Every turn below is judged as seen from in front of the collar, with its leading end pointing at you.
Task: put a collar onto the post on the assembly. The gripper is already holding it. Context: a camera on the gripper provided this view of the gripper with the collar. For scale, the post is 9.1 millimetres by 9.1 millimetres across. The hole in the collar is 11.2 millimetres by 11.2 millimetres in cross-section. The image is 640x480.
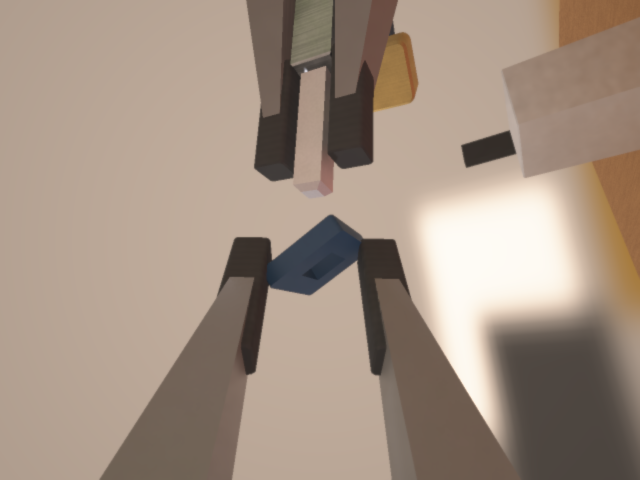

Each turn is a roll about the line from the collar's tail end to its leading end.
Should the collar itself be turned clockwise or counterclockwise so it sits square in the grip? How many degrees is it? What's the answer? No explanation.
Counterclockwise, 30°

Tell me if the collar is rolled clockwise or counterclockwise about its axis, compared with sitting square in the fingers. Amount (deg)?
Clockwise, 30°
